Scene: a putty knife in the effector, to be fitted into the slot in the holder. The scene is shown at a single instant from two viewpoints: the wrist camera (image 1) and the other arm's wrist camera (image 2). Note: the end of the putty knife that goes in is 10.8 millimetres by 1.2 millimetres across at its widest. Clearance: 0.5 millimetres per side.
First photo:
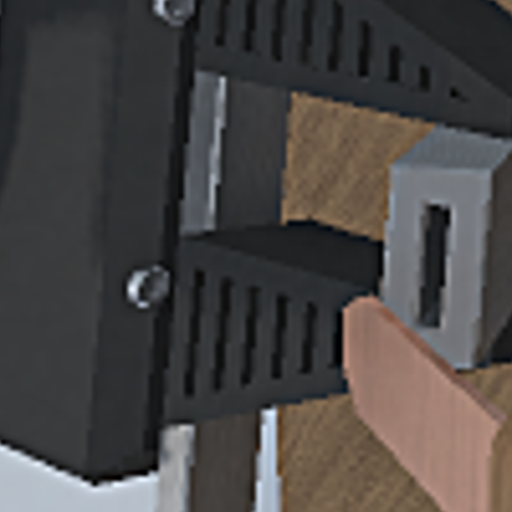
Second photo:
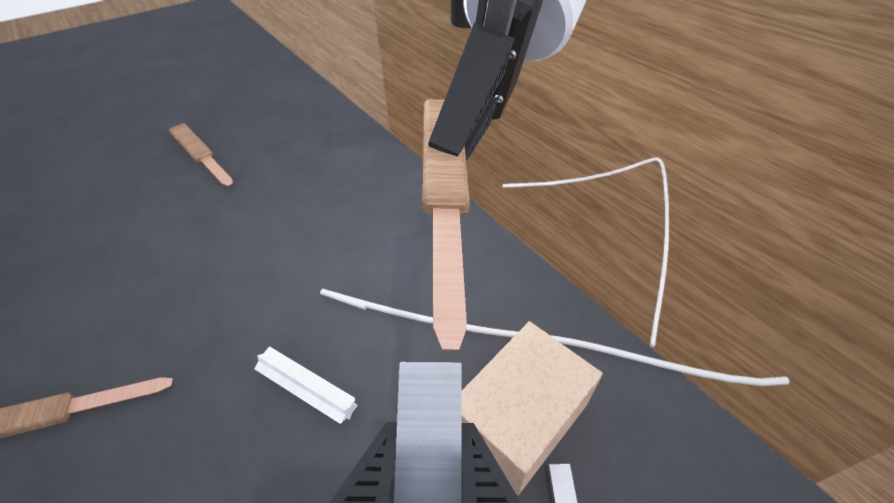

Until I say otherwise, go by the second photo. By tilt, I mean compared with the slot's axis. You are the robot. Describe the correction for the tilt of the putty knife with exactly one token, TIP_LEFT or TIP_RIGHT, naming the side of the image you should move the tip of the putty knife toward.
TIP_LEFT
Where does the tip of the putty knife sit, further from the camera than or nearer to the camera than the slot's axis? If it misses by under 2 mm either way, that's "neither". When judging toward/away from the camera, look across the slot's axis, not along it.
nearer
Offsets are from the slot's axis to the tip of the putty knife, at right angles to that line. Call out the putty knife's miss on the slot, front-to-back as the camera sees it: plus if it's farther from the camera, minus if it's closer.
-7 mm
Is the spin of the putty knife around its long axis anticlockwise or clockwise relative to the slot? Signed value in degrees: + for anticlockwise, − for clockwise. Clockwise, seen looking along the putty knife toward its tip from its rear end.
+3
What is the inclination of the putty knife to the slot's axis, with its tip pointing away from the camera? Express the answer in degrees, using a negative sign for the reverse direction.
-25
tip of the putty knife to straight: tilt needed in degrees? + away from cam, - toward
+25°
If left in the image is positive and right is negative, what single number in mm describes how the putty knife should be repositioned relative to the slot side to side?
+6 mm
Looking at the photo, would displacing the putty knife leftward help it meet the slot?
Yes
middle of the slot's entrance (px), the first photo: (433, 267)
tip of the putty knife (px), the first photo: (346, 335)
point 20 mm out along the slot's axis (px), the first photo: (392, 315)
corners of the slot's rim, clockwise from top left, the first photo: (427, 206), (450, 207), (439, 329), (416, 327)
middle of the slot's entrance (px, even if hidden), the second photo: (431, 363)
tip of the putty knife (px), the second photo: (450, 349)
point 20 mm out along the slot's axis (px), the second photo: (432, 302)
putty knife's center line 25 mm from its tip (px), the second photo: (448, 285)
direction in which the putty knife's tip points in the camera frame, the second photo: [0.03, 0.74, -0.67]
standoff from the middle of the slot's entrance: 4 mm
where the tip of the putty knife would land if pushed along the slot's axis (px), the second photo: (450, 362)
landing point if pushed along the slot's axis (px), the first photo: (354, 325)
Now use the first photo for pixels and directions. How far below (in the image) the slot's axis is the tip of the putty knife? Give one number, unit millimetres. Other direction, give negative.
+6
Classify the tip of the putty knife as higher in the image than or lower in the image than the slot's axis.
lower
